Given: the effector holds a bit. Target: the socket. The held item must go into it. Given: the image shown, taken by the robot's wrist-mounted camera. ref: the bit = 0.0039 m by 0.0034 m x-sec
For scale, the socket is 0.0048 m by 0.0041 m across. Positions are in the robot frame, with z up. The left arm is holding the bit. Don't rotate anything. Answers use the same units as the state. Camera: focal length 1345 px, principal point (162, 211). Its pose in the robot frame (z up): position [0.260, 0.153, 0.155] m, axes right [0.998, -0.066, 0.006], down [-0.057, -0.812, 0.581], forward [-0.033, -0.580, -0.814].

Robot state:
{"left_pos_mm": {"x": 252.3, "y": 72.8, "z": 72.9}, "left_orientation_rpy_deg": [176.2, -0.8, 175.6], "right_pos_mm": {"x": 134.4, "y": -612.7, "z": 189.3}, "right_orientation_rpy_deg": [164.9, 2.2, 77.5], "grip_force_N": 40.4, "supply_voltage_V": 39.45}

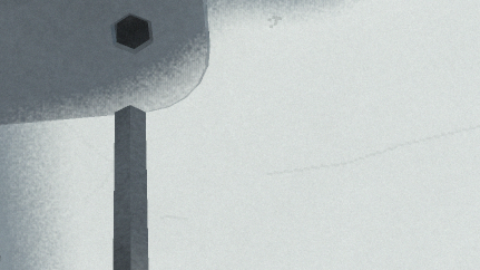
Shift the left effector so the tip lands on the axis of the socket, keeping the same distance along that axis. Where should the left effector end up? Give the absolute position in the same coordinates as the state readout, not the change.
{"x": 252.3, "y": 72.8, "z": 72.9}
